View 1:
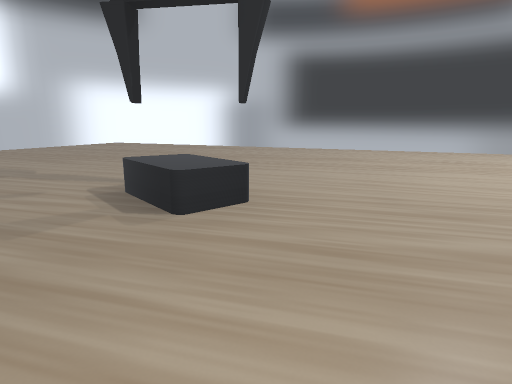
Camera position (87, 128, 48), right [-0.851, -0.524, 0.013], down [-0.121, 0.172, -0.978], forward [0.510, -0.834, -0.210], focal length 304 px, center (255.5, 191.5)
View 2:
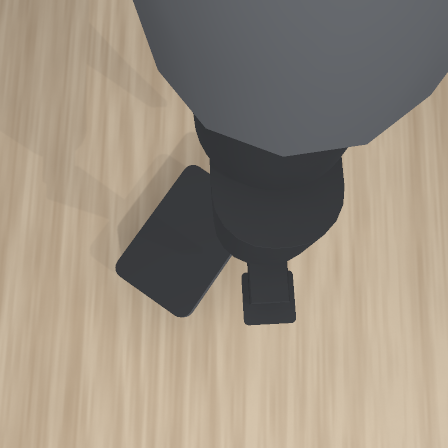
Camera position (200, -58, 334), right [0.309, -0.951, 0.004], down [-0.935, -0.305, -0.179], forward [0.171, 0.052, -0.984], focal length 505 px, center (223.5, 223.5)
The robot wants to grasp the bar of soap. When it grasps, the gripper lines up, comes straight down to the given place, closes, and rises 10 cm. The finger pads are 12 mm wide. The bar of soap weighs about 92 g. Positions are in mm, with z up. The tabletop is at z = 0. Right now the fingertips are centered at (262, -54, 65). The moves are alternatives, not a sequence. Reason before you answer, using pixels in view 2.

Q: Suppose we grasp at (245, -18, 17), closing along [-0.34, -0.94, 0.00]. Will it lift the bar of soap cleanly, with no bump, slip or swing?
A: Open fingertips: (133, 189) and (237, 269)
Their height above the table: 17 mm
Way in: clear.
The fingers overlap it by 8 mm from their tips.
Width at the pads: 55 mm
Once gripped, the pads press on it head-on.
Weight: about 92 g
Center of mass: (188, 241), 5 mm horizontally from the middle of where it's gripped
The pads can hold that.
Answer: Yes.

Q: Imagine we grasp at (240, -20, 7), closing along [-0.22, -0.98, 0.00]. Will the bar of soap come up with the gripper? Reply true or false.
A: Open fingertips: (130, 207) and (241, 272)
Their height above the table: 7 mm
Way in: clear.
The fingers overlap it by 18 mm from their tips.
Width at the pads: 55 mm
Once gripped, the pads press on it head-on.
Weight: about 92 g
Center of mass: (188, 241), 1 mm horizontally from the middle of where it's gripped
The pads can hold that.
Answer: true

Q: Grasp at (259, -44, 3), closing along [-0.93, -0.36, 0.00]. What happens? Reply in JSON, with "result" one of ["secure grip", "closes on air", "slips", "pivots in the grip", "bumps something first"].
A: Open fingertips: (226, 162) and (233, 287)
Their height above the table: 3 mm
Way in: clear.
The fingers overlap it by 22 mm from their tips.
They meet a corner or a slope.
That's too steep for friction to hold.
Answer: {"result": "slips"}

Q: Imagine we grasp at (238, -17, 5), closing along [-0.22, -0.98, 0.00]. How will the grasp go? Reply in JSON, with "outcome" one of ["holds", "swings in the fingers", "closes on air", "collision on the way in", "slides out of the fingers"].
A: Open fingertips: (126, 208) and (236, 273)
Their height above the table: 5 mm
Way in: clear.
The fingers overlap it by 20 mm from their tips.
Width at the pads: 55 mm
Once gripped, the pads press on it head-on.
Weight: about 92 g
Center of mass: (188, 241), 1 mm horizontally from the middle of where it's gripped
The pads can hold that.
Answer: {"outcome": "holds"}

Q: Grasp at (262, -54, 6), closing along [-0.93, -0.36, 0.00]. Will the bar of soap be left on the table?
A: Open fingertips: (241, 162) and (249, 288)
Their height above the table: 6 mm
Way in: clear.
The fingers overlap it by 19 mm from their tips.
They meet a corner or a slope.
That's too steep for friction to hold.
Answer: Yes.

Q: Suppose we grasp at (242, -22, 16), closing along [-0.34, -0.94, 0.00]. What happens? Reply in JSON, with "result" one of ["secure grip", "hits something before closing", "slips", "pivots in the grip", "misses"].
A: Open fingertips: (138, 195) and (243, 275)
Their height above the table: 16 mm
Way in: clear.
The fingers overlap it by 9 mm from their tips.
Width at the pads: 54 mm
Once gripped, the pads press on it head-on.
Weight: about 92 g
Center of mass: (188, 241), 4 mm horizontally from the middle of where it's gripped
The pads can hold that.
Answer: {"result": "secure grip"}
